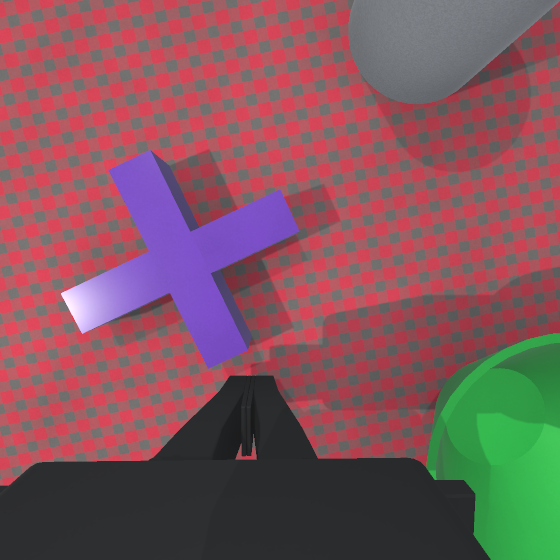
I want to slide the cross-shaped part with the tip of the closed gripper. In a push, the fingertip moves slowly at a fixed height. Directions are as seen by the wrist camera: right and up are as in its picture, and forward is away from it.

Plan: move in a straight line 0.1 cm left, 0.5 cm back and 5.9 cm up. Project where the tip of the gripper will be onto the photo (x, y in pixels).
[247, 263]

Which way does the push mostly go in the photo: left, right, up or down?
up

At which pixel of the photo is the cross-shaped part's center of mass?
[187, 261]

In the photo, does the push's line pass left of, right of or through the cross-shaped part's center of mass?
Right of it

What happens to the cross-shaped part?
It slides, and turns counterclockwise by about 30° (seen from above).
